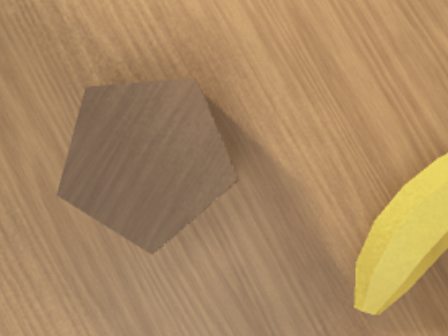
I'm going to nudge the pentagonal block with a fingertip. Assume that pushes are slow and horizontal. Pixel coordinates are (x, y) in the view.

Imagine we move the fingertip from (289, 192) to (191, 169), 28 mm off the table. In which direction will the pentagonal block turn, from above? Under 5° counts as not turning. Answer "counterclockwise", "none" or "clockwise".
none
